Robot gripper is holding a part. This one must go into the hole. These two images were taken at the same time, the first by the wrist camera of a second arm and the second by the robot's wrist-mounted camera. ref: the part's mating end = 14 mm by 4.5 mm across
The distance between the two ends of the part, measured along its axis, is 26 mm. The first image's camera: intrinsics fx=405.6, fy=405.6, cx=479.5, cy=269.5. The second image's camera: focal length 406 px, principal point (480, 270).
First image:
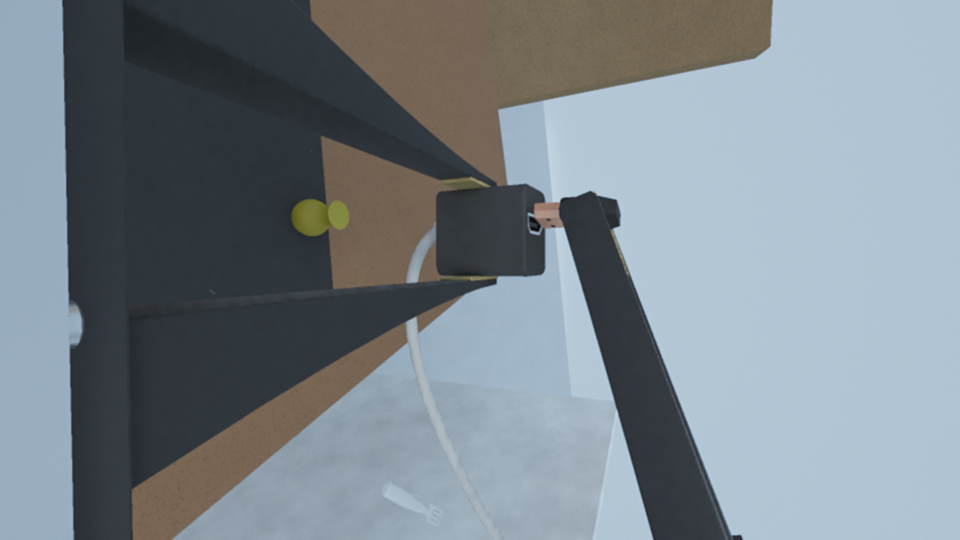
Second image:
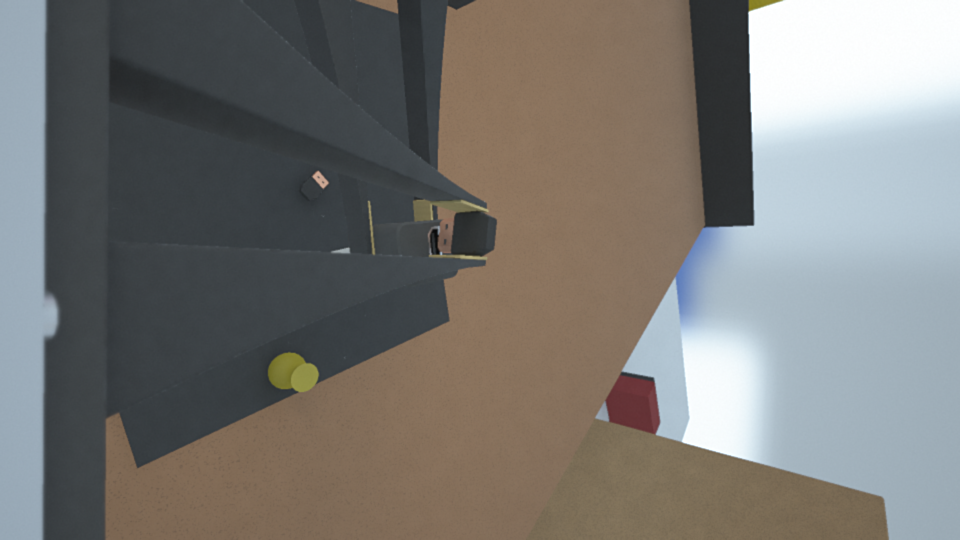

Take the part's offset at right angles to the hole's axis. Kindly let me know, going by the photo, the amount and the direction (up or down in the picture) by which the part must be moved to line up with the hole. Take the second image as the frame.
Down, 4.4 mm

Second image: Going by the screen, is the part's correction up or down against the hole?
The correction is down on the screen.

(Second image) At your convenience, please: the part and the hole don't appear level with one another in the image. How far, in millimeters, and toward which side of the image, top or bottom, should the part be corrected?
Toward the bottom, 4.4 mm

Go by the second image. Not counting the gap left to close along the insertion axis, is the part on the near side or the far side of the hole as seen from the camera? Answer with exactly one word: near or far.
far

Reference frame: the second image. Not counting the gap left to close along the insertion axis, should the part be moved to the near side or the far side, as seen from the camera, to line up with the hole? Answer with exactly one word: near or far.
near

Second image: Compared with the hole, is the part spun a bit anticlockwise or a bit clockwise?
clockwise
